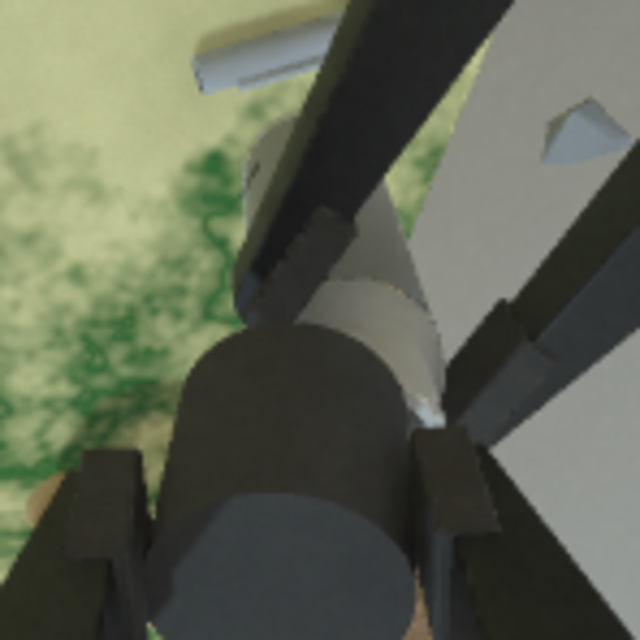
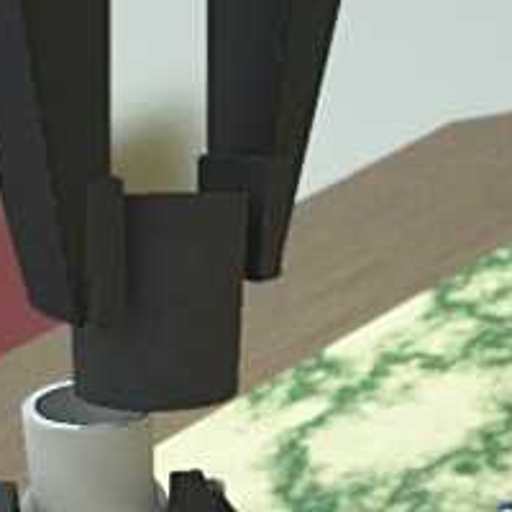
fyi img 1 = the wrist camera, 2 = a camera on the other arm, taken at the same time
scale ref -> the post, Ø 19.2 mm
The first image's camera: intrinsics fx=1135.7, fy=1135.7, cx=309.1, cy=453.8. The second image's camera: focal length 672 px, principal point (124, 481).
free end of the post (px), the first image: (362, 458)
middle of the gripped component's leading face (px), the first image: (292, 417)
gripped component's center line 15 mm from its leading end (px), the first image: (284, 514)
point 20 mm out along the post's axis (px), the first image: (383, 577)
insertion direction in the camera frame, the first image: [-0.06, -0.54, 0.84]
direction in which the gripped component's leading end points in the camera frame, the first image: [0.04, -0.62, 0.79]
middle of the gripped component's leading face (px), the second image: (155, 389)
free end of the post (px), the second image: (88, 402)
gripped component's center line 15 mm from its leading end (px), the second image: (155, 281)
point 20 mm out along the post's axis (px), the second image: (78, 260)
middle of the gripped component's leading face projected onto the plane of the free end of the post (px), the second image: (155, 400)
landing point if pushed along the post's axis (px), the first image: (291, 409)
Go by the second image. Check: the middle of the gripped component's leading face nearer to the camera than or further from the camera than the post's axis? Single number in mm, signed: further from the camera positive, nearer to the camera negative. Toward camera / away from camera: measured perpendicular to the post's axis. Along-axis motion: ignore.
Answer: -0.4
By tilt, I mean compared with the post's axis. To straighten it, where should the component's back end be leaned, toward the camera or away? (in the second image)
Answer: It should be leaned toward the camera.
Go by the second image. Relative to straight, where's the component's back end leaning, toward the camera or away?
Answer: It's leaning away from the camera.
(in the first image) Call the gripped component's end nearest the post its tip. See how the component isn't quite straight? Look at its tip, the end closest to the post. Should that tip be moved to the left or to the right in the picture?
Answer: Left
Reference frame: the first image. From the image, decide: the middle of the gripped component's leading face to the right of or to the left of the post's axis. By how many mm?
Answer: left, 6.6 mm
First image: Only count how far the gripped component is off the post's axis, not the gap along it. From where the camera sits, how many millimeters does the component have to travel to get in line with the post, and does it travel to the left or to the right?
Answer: 6.6 mm, to the right
